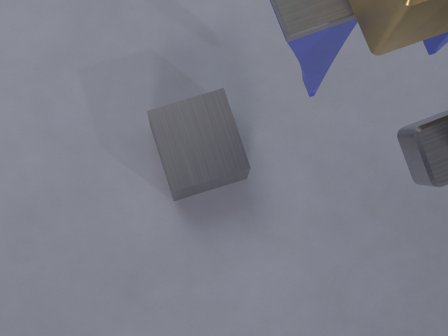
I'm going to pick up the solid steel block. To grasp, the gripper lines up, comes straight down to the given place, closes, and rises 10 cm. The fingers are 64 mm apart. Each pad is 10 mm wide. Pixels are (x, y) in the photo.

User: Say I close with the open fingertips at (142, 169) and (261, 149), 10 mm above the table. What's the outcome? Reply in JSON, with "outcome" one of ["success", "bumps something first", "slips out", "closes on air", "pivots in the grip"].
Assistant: {"outcome": "success"}
